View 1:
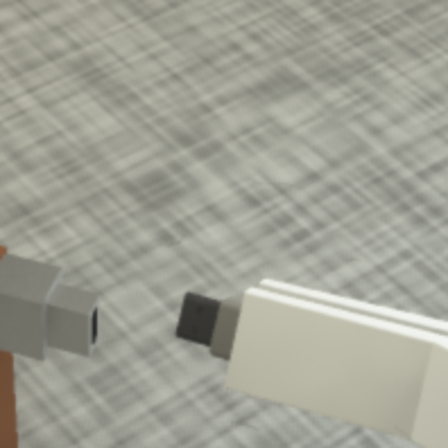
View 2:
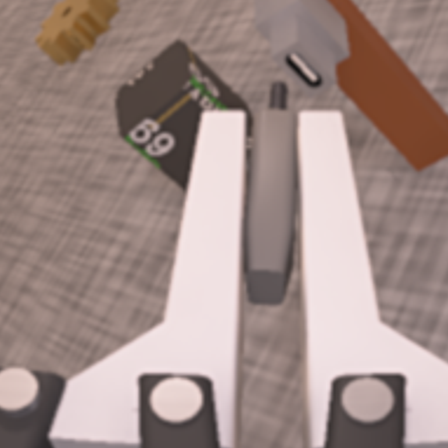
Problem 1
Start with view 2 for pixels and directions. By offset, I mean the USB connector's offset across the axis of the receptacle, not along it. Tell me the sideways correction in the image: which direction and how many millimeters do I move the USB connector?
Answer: Right, 4 mm

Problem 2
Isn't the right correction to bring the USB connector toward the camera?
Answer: No

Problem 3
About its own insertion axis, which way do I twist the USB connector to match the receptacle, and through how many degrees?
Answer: Counterclockwise, through 37.2 degrees.

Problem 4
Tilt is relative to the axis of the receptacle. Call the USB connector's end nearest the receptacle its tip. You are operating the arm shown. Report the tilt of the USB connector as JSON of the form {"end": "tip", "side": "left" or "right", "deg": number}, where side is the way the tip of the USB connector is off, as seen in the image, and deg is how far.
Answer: {"end": "tip", "side": "right", "deg": 3.4}

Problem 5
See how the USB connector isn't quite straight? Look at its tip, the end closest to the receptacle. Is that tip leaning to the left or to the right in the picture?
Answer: Right

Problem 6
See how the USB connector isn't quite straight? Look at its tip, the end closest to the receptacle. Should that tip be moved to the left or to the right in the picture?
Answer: Left
